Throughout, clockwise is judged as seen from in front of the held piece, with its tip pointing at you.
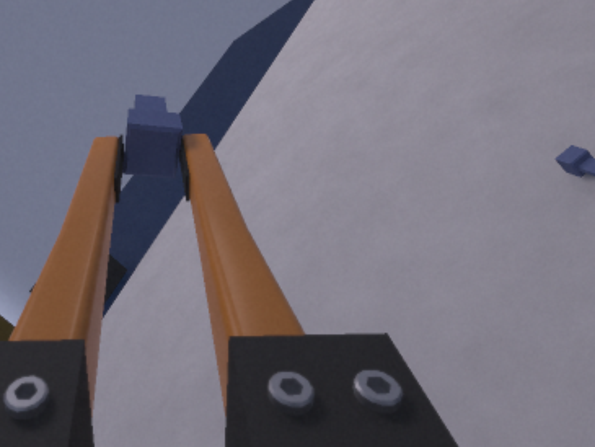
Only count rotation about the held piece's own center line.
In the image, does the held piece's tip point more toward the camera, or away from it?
Away
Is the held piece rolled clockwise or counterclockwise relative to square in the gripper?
Counterclockwise
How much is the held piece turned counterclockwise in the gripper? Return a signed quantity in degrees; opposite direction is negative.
8
